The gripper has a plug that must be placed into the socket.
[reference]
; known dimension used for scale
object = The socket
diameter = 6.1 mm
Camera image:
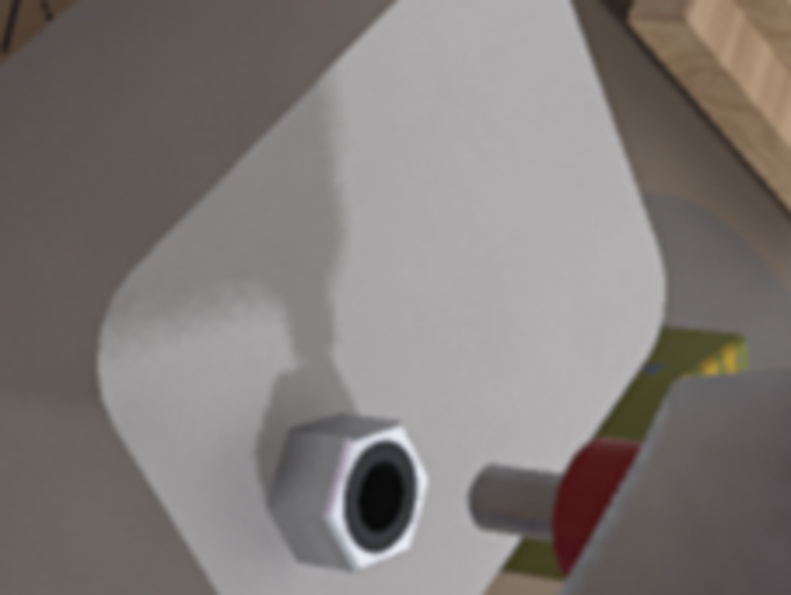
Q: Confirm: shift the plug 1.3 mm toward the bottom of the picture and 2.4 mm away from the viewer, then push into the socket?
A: Not yet. That move goes the wrong way. Move the plug 1.3 mm toward the bottom of the picture and 2.4 mm toward the viewer. Then push it straight in.
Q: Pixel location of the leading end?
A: (481, 496)
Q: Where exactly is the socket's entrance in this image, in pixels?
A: (381, 496)
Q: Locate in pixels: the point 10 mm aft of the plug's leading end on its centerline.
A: (584, 511)
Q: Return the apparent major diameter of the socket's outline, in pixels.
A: 74
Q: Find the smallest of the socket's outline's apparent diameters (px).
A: 47
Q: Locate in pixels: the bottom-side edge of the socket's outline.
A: (375, 533)
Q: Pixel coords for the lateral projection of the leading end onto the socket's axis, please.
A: (461, 509)
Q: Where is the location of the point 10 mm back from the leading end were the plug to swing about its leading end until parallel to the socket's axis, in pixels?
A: (584, 511)
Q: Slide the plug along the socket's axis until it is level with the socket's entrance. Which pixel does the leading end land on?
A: (401, 484)
